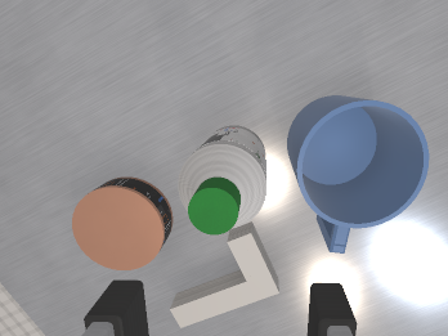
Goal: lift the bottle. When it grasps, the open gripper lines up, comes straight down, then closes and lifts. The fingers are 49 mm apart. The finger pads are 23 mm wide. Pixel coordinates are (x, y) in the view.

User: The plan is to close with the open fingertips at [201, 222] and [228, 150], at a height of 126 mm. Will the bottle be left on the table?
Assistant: No
